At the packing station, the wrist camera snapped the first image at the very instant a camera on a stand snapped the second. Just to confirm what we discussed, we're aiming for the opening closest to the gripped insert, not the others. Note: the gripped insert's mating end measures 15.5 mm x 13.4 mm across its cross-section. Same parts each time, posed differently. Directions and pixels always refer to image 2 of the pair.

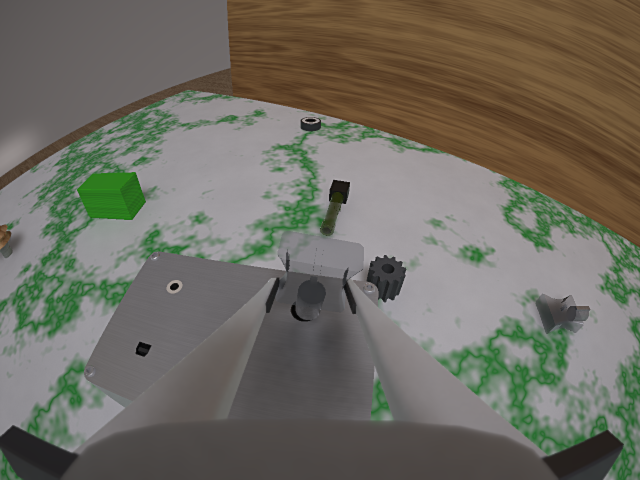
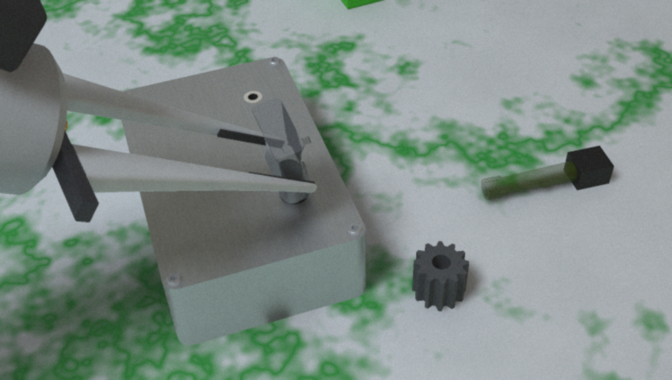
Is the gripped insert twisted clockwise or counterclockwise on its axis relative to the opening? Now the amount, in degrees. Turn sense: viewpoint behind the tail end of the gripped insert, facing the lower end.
3 degrees counterclockwise

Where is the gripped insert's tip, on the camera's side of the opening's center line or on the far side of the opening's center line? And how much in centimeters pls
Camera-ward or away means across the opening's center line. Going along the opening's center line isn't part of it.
0.21 cm to the camera's side

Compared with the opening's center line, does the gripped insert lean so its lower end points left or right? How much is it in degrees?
5 degrees right

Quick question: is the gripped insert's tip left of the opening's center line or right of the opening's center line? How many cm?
0.06 cm left
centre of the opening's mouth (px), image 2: (294, 193)

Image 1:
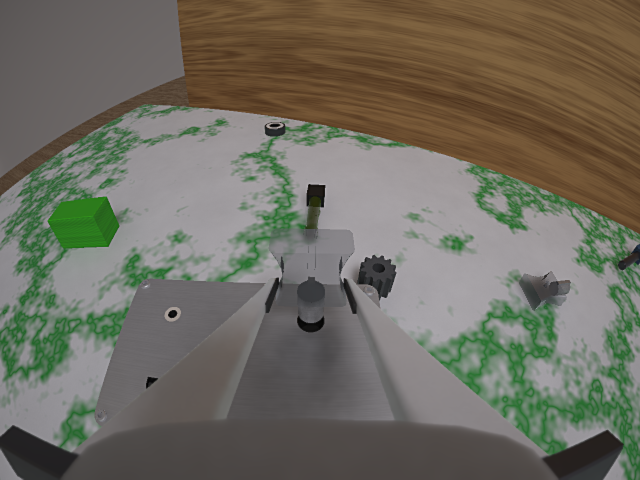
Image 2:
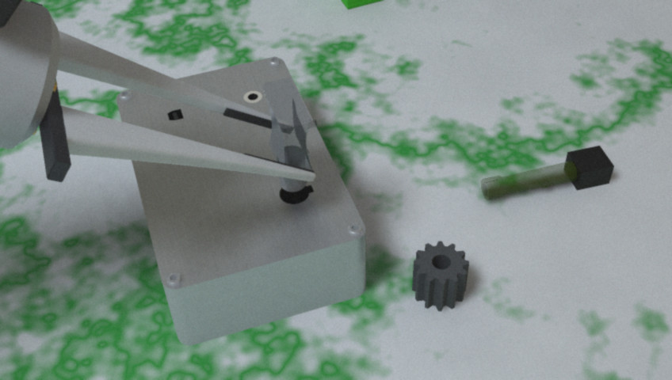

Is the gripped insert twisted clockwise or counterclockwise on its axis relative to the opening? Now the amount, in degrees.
0 degrees

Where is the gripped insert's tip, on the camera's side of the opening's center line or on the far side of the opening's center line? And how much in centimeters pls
0.00 cm

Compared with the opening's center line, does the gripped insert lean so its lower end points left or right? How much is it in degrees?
0 degrees

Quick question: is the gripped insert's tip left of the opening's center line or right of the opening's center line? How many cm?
0.00 cm
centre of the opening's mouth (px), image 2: (294, 193)
